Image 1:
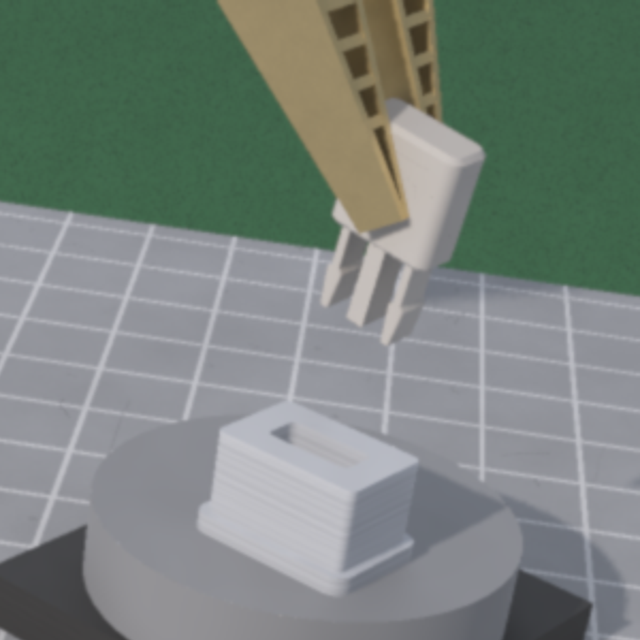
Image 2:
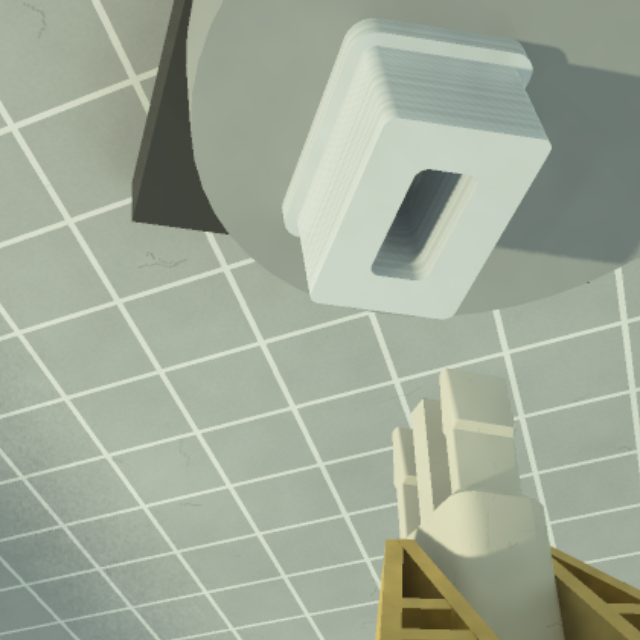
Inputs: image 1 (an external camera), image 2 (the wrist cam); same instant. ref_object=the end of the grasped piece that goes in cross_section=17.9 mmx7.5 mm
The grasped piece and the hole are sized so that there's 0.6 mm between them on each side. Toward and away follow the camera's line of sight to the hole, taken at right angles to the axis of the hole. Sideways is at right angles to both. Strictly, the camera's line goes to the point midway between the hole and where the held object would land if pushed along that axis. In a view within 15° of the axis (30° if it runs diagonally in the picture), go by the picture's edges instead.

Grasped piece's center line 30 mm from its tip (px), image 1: [411, 171]

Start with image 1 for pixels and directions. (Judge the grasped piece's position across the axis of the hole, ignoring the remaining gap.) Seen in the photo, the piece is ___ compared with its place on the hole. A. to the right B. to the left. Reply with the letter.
A
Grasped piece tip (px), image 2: [445, 406]
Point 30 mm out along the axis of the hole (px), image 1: [343, 297]

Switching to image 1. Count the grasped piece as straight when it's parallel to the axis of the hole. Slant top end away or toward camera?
away
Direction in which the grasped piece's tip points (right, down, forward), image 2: [0.10, -0.83, 0.54]
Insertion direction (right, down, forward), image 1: [-0.11, 0.82, 0.56]

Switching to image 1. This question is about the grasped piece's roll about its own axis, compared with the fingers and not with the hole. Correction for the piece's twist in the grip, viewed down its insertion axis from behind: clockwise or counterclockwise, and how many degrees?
Counterclockwise 7.2°

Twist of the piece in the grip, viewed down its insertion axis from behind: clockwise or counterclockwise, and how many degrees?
Clockwise 7.2°
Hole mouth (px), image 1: [319, 444]

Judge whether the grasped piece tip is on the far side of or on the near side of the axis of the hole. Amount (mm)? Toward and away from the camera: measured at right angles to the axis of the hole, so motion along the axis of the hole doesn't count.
Near side, 3 mm

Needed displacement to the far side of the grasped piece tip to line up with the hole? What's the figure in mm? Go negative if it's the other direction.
3
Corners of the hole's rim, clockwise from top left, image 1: [266, 432], [293, 421], [372, 456], [345, 469]
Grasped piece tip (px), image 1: [365, 318]
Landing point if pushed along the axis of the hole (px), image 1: [342, 455]
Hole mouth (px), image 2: [422, 227]
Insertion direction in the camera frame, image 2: [0.04, -0.74, 0.67]
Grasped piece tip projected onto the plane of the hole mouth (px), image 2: [405, 257]
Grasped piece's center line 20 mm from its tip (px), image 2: [462, 557]
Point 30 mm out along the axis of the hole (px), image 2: [470, 391]

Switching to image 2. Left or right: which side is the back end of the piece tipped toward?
Left

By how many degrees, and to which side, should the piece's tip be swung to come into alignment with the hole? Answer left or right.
7.4 degrees, left

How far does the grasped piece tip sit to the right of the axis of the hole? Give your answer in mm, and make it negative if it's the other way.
-3

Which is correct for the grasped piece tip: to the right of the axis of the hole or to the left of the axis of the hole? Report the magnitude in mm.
Left, 3 mm

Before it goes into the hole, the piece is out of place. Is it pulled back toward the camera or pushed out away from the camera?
Pushed out
